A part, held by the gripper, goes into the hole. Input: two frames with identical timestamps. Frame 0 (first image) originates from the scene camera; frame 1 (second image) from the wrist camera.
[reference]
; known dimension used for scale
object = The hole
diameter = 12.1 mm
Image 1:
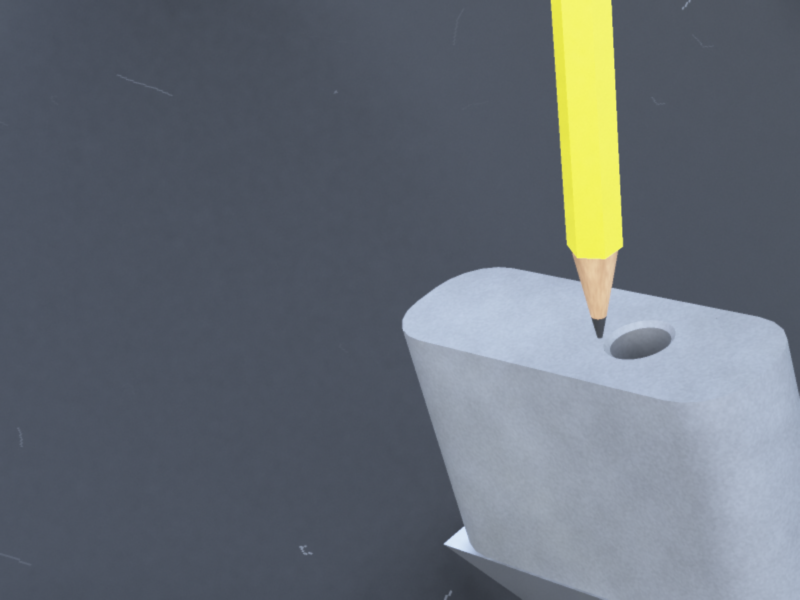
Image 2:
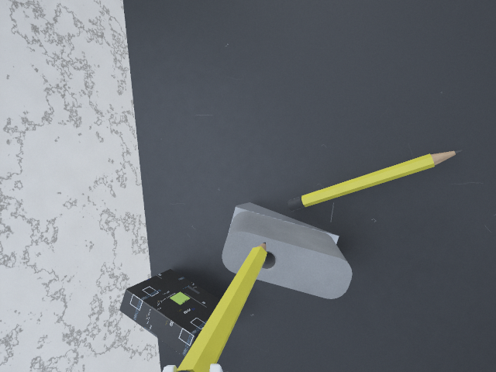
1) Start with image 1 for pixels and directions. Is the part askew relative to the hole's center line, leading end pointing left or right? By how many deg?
9 degrees left
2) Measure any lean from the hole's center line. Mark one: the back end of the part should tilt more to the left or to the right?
left
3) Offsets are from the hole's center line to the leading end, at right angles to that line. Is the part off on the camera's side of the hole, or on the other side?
the camera's side
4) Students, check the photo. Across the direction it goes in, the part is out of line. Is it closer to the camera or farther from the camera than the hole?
Closer
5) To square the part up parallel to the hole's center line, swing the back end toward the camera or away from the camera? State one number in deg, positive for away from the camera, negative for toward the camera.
5
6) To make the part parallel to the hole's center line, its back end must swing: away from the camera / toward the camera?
Away
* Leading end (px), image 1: (599, 337)
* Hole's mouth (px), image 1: (639, 339)
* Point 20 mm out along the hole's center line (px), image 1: (617, 250)
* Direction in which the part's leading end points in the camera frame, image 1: [0.10, 0.84, 0.53]
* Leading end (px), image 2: (265, 242)
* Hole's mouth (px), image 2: (266, 261)
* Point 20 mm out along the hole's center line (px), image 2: (267, 273)
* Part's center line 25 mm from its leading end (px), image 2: (257, 257)
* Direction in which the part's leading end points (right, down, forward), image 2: [0.22, -0.18, 0.96]
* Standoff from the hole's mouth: 0.011 m
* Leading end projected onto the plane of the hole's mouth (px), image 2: (264, 237)
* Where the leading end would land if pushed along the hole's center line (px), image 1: (613, 387)
